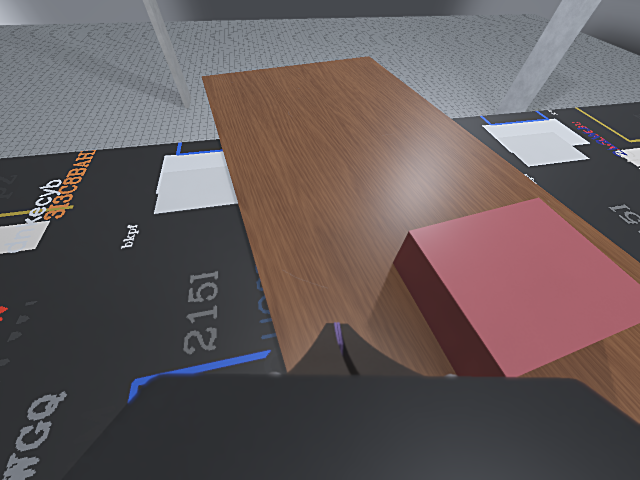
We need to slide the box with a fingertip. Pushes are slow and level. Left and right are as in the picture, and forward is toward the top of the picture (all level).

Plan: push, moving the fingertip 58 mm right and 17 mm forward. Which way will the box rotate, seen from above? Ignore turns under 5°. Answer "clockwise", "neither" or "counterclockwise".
neither

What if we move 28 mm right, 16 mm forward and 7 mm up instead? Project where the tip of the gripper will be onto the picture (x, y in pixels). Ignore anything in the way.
(401, 289)
